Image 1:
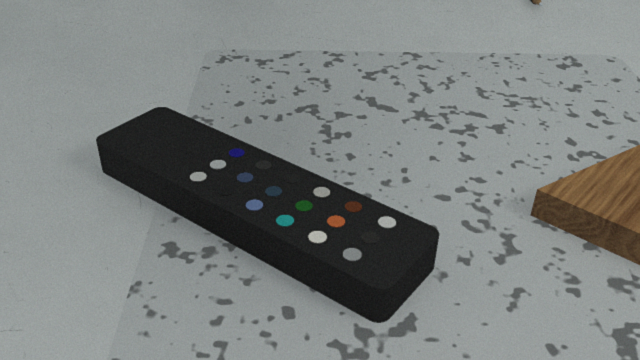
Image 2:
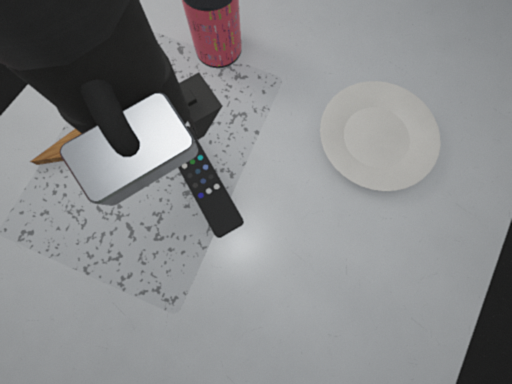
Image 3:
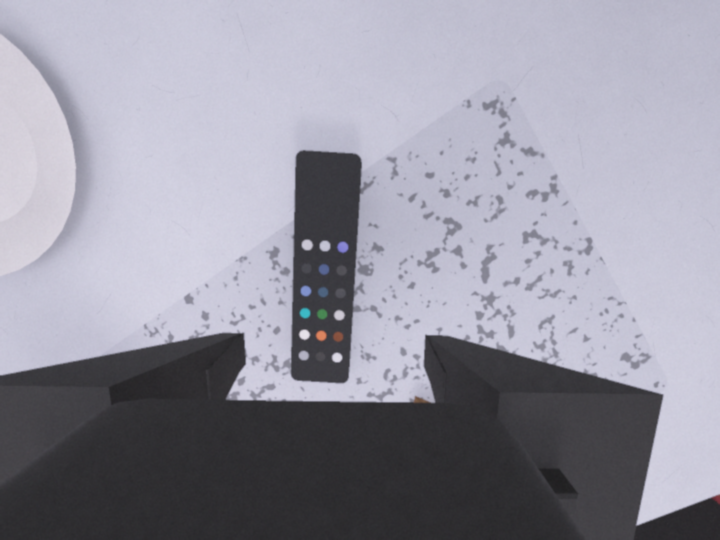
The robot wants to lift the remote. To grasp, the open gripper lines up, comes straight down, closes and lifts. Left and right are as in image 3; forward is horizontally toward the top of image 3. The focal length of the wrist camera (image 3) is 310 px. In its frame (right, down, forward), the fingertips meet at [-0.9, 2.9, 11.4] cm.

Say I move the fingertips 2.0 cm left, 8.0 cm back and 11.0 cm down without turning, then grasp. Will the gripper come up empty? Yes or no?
Yes

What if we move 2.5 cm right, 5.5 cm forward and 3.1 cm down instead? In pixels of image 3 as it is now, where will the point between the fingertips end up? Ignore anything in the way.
[397, 198]

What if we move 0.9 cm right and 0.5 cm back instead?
[357, 362]
